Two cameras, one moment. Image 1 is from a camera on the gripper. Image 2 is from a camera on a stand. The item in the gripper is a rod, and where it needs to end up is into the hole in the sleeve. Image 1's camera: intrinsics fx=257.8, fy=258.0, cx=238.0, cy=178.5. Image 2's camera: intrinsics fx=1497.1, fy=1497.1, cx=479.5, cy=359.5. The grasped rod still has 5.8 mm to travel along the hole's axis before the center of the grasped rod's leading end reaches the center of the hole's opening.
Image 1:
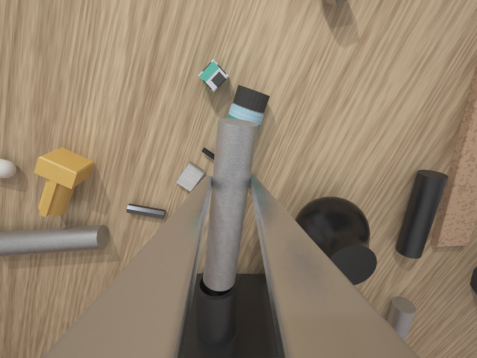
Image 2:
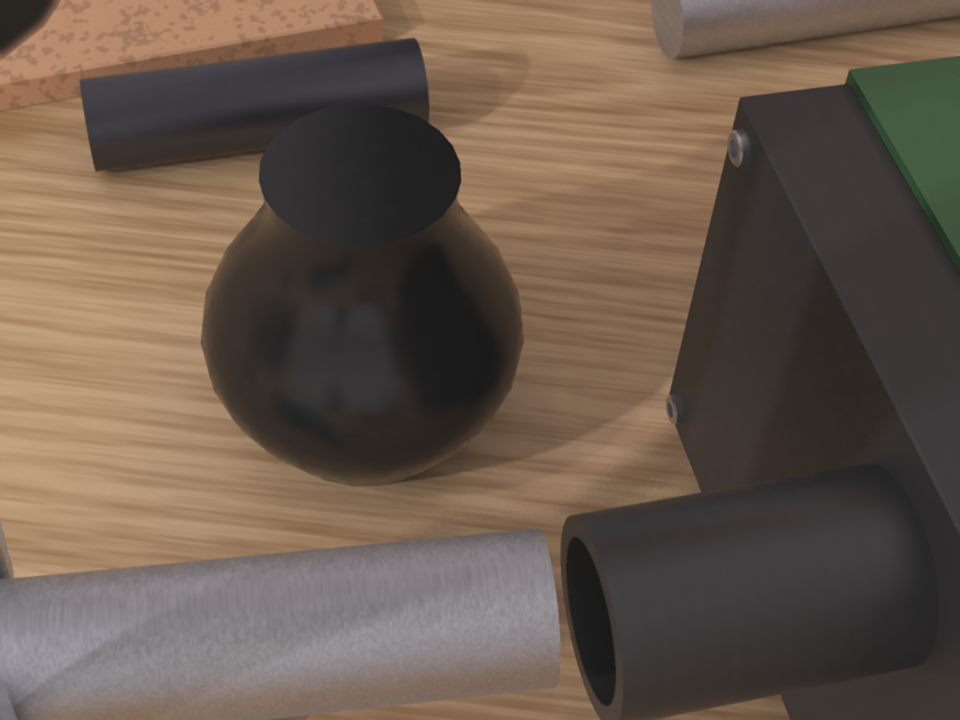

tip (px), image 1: (219, 278)
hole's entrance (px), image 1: (216, 283)
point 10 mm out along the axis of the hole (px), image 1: (216, 271)
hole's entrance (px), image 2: (589, 620)
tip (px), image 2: (545, 607)
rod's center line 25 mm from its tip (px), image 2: (354, 627)
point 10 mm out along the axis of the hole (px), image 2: (516, 634)
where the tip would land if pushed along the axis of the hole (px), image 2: (587, 599)
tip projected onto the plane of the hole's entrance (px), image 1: (219, 285)
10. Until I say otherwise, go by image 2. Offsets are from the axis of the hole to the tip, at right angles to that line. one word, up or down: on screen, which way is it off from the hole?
up
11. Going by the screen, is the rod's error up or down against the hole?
The error is up on the screen.
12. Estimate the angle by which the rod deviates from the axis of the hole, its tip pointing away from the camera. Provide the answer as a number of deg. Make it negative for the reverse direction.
-2
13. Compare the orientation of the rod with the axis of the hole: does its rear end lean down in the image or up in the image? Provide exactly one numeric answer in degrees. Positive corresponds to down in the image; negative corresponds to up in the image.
-5
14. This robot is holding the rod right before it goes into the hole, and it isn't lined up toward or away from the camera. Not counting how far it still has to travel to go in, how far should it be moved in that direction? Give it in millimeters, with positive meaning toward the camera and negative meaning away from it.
-1.2 mm
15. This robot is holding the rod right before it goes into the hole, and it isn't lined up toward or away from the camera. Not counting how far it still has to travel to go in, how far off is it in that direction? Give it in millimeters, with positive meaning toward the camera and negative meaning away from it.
+1.2 mm
